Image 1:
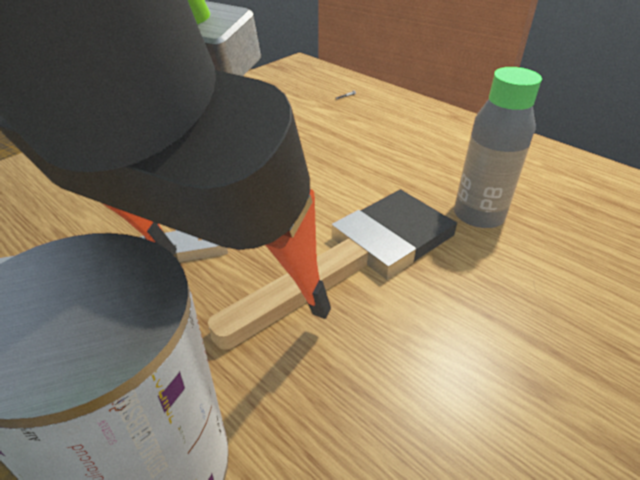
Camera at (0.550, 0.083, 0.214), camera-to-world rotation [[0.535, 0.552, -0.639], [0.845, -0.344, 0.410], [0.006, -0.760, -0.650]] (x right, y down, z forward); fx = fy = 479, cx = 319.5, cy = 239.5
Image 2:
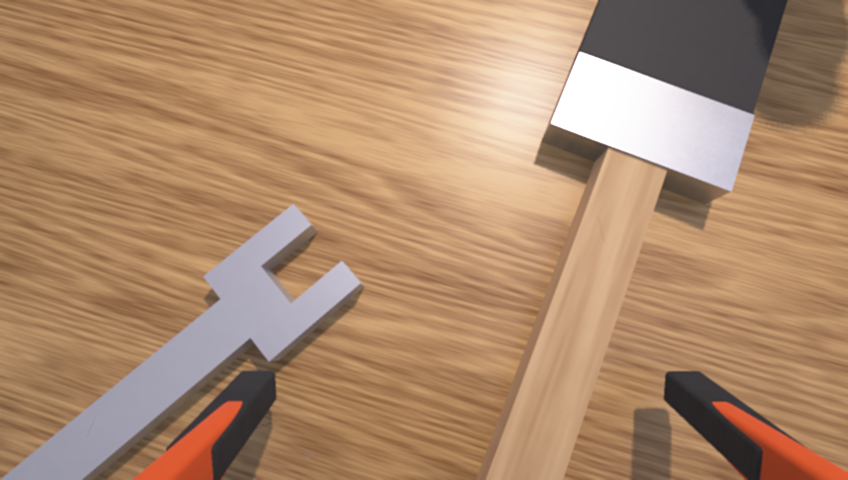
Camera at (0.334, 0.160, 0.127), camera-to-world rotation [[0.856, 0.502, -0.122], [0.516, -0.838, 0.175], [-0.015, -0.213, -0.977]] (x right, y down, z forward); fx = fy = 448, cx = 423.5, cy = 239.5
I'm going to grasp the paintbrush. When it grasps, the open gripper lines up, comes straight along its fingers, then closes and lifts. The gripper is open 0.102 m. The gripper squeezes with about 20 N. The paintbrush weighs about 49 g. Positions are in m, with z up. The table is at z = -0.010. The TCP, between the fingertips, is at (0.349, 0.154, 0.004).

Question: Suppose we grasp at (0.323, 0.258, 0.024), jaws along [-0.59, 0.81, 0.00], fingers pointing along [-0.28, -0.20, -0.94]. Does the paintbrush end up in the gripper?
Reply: No
